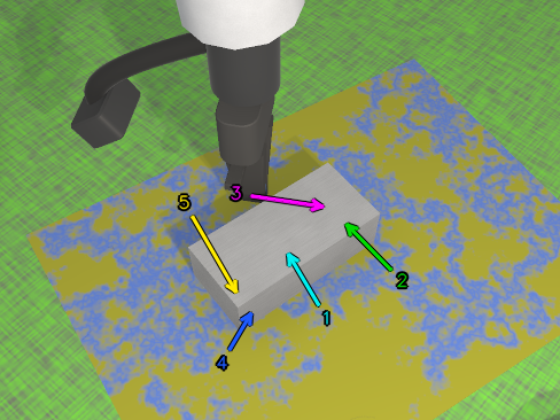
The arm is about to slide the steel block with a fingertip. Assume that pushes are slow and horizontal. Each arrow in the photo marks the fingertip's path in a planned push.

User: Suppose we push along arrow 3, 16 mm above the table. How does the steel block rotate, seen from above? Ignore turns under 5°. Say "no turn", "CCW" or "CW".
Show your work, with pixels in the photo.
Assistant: The push goes from [252, 196] to [321, 206].
In the photo, it goes mostly right.
The center of mass is at [285, 244].
The push's line passes above the center of mass.
Pushing right, above the center of mass, turns it clockwise.
Answer: CW
